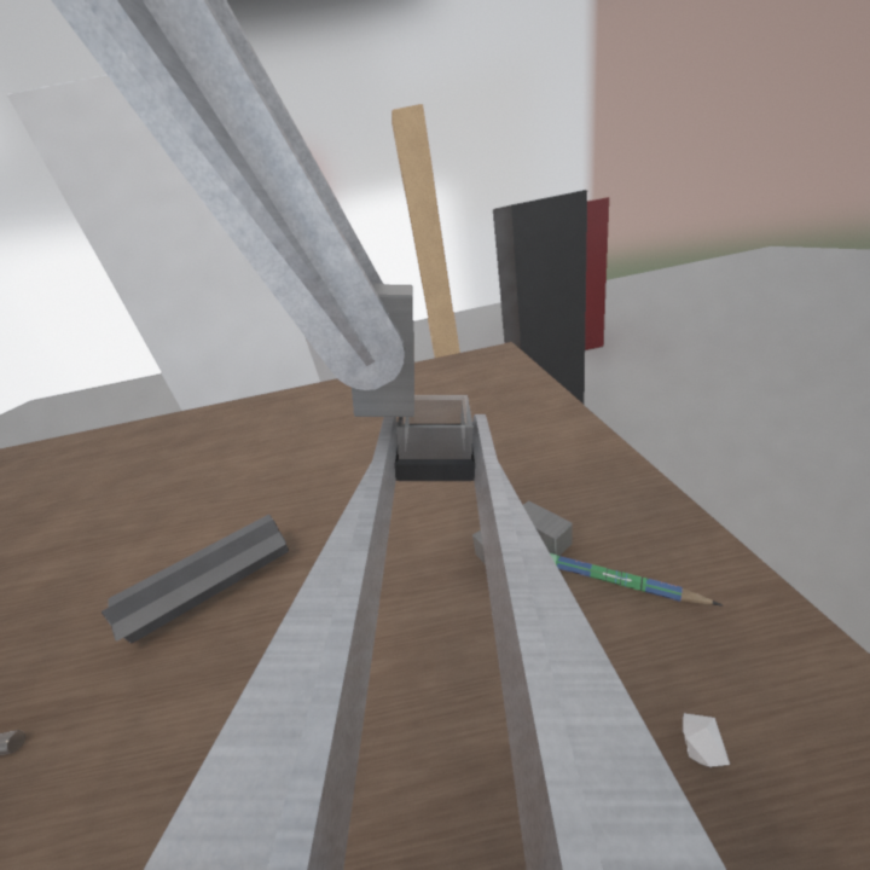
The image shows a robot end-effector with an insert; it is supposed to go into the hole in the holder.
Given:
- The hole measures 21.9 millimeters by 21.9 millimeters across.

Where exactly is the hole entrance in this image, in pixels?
(435, 409)
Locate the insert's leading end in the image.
(386, 404)
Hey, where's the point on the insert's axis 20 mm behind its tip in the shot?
(383, 352)
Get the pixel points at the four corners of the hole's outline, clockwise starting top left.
(408, 397), (461, 397), (465, 423), (404, 423)
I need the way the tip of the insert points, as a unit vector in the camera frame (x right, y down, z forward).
[-0.02, 0.86, 0.51]
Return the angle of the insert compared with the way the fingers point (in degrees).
30
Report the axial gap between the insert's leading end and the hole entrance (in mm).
4.1
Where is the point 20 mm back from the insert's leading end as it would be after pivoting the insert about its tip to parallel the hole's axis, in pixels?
(382, 352)
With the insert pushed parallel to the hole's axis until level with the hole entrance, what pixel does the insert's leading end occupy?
(387, 414)
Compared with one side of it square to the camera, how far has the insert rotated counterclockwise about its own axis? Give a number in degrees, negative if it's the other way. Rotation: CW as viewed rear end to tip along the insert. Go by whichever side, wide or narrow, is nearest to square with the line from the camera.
-5
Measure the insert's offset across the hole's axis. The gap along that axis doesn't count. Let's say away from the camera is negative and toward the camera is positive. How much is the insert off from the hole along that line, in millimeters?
+2.6 mm
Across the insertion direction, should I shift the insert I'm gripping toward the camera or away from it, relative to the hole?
I should shift it away from the camera.
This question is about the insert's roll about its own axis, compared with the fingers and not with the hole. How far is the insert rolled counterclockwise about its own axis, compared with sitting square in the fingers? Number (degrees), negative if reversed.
-1
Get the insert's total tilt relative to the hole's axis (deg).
1
